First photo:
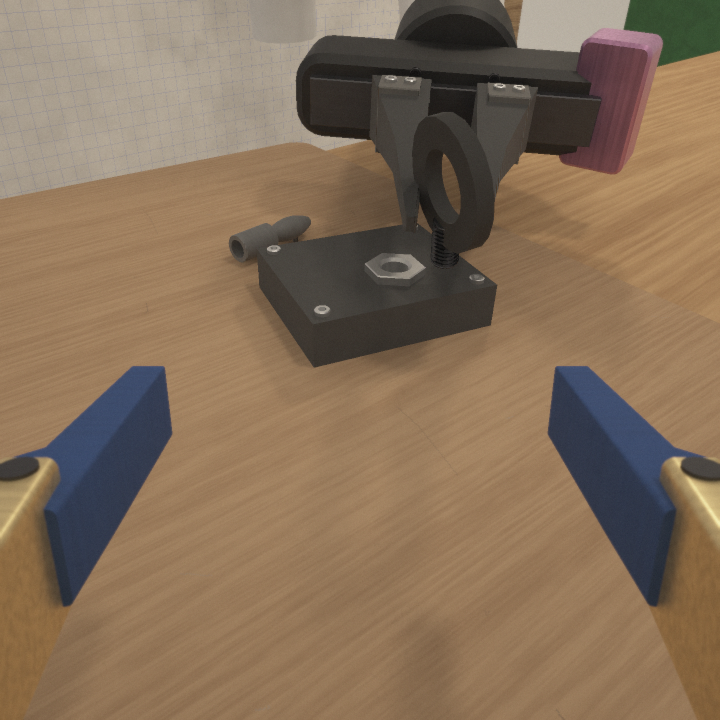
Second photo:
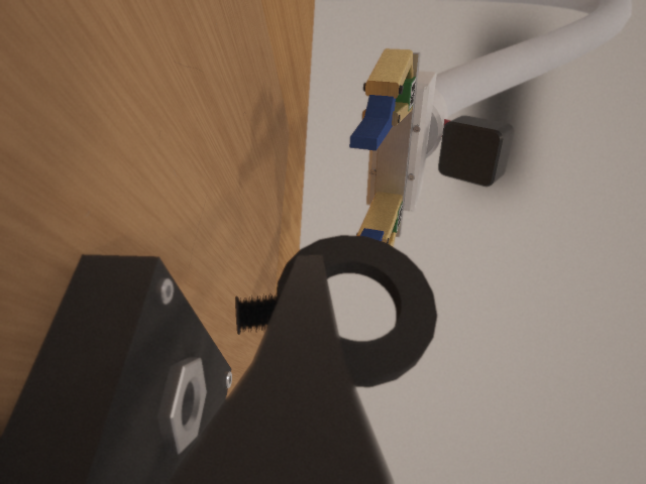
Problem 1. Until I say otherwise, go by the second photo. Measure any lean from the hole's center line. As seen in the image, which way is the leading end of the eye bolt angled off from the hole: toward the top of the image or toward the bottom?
bottom
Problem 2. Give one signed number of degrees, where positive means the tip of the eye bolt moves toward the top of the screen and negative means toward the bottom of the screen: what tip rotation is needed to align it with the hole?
8.8
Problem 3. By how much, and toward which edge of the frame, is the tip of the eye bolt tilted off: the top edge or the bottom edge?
8.8° toward the bottom edge
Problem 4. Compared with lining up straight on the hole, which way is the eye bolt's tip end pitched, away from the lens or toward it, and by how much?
Toward the lens, 13.2°
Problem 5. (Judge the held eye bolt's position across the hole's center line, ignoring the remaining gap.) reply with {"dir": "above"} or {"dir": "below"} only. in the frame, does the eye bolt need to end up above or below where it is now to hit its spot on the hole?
{"dir": "below"}
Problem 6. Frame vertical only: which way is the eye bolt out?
Toward the top
